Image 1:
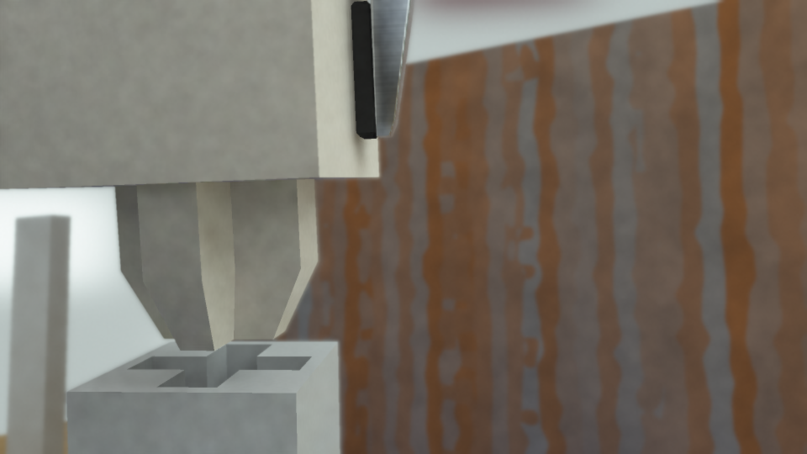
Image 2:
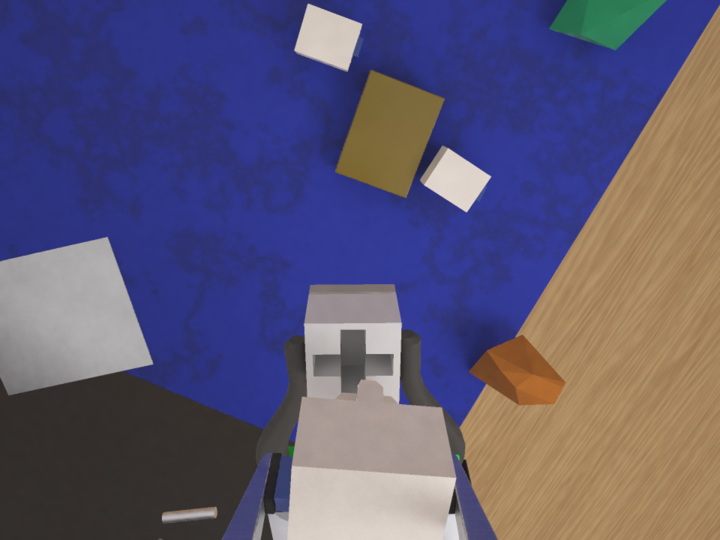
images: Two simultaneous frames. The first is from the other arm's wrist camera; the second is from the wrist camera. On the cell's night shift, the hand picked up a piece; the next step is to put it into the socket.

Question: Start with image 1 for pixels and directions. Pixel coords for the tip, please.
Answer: [225, 335]
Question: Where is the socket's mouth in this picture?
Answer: [222, 362]
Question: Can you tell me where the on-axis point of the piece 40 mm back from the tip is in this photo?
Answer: [206, 18]
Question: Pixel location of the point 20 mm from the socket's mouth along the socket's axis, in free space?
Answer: [218, 223]
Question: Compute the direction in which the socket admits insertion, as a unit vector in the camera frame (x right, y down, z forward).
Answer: [0.01, 1.00, 0.03]
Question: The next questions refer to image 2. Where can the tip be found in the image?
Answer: [365, 400]
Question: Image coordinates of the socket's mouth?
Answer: [353, 365]
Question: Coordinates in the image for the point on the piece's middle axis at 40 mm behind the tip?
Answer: [367, 507]
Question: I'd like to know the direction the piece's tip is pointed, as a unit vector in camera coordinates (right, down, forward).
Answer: [0.00, -0.42, 0.91]
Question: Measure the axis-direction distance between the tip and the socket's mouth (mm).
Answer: 5.8 mm
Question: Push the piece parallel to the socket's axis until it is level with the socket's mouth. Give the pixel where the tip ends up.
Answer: [365, 389]
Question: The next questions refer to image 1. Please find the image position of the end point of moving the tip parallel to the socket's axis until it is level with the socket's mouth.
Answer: [226, 379]
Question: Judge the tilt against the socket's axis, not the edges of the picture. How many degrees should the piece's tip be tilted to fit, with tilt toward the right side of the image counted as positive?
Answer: -2°
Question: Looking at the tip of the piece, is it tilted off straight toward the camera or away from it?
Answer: Away
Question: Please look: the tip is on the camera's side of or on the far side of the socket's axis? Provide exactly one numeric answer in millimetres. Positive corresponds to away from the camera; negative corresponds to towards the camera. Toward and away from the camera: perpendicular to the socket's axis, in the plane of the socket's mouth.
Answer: -9.4
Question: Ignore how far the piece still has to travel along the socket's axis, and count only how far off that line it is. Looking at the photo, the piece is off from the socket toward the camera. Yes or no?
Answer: Yes
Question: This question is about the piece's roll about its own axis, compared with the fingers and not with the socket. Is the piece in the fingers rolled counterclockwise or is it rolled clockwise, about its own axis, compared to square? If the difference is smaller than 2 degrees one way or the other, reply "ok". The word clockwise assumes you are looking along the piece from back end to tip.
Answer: Clockwise
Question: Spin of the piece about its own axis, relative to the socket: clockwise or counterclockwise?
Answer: Clockwise
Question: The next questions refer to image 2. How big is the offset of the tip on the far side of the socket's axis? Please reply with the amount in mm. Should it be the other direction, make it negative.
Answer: 8.7
